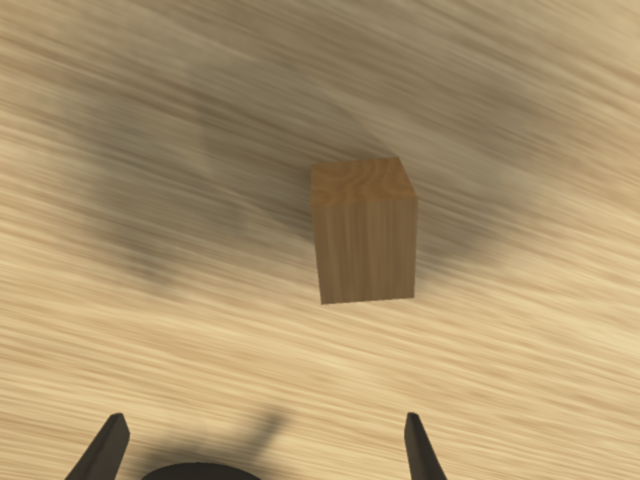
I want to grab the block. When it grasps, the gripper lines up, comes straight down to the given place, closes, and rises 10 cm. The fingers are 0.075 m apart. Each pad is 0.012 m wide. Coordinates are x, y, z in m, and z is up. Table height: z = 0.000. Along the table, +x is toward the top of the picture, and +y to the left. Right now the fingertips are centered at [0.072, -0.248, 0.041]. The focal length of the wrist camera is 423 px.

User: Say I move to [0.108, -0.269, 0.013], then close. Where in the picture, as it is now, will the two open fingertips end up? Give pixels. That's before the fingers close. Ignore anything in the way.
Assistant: [209, 253] and [473, 253]

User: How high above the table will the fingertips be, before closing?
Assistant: 0.013 m

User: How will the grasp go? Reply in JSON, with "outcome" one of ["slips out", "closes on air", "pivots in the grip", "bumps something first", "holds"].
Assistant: {"outcome": "holds"}
